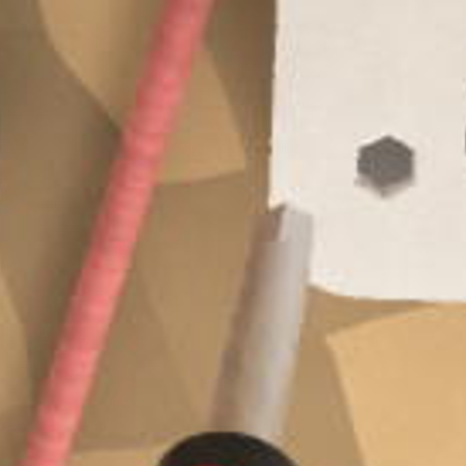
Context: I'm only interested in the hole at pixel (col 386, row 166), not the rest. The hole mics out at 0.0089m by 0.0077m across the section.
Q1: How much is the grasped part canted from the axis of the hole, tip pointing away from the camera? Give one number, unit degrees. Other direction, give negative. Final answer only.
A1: -4
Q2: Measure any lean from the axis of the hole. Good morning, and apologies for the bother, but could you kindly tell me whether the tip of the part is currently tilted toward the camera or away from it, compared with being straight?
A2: Toward
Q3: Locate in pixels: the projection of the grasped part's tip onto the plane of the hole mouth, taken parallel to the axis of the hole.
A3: (286, 162)
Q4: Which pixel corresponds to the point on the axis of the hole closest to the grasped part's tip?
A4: (394, 232)
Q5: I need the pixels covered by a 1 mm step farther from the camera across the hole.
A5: 6.7
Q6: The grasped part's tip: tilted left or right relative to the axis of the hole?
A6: right
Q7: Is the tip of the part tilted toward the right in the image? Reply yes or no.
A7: yes
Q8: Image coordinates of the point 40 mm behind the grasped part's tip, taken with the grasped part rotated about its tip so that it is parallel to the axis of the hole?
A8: (286, 391)
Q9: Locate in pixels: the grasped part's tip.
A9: (286, 227)
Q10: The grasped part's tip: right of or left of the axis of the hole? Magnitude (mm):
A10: left, 13.5 mm
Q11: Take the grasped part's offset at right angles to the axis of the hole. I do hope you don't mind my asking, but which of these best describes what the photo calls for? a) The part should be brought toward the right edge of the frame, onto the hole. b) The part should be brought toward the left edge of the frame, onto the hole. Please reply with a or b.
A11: a
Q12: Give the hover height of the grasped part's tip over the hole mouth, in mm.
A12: 20.9 mm
